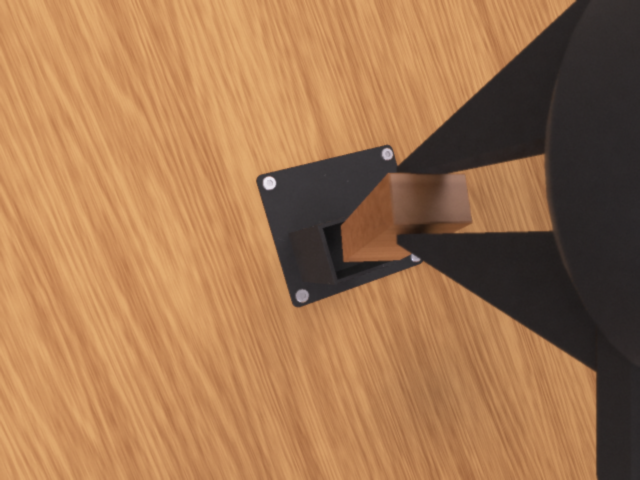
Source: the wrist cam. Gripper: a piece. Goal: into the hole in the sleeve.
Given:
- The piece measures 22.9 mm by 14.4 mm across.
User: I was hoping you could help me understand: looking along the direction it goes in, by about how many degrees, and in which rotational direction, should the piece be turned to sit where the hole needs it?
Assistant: 16° counterclockwise
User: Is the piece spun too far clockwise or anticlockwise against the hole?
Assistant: clockwise
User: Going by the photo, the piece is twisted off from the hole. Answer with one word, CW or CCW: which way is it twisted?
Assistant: CW
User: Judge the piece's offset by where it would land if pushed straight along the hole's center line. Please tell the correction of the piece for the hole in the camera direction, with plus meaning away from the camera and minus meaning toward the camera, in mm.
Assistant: +1.4 mm
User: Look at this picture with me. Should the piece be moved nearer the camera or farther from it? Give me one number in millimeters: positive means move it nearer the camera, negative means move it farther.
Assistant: -1.4 mm
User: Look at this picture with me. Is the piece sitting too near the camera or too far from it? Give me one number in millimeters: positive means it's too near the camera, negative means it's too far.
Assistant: +1.4 mm
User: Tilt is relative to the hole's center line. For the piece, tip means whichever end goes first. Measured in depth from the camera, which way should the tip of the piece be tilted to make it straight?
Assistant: Toward the camera
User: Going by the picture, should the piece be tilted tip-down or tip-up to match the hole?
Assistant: tip-up
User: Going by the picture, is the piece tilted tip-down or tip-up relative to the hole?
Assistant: tip-down
